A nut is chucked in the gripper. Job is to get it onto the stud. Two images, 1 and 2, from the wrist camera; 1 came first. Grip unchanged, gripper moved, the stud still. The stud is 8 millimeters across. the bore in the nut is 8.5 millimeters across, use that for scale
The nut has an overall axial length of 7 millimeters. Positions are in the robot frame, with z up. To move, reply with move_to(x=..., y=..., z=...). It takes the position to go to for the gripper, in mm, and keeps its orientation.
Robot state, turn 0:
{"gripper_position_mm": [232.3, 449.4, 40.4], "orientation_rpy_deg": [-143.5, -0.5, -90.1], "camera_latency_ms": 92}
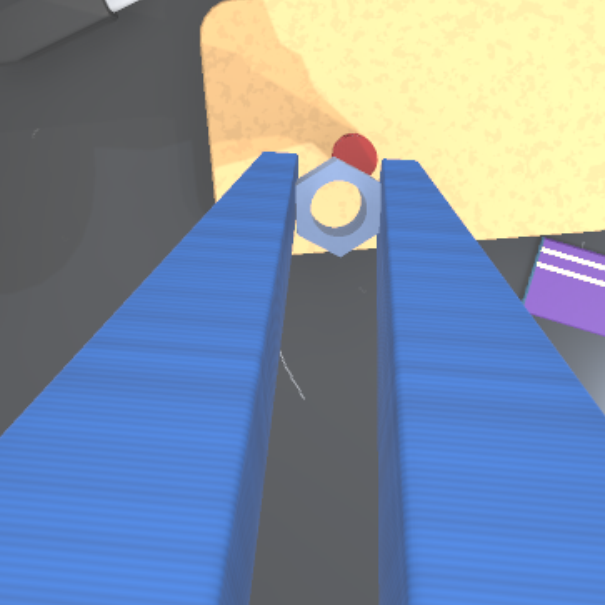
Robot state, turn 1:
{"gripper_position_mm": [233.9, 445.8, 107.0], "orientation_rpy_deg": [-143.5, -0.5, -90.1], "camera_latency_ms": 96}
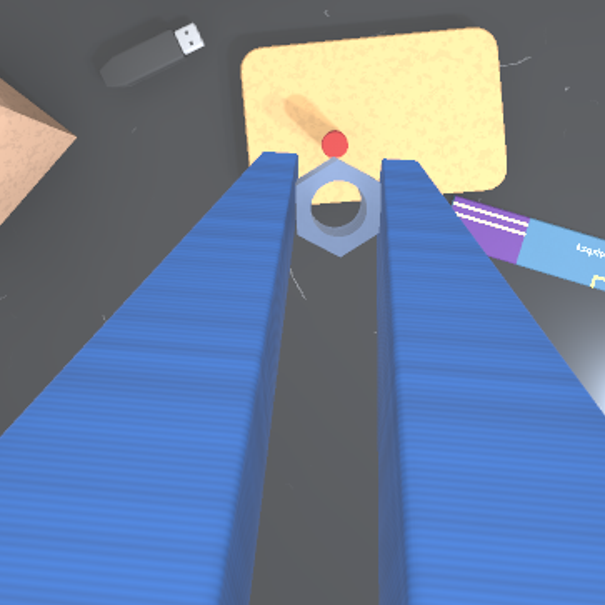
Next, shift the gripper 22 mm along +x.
move_to(x=255.9, y=445.8, z=107.0)
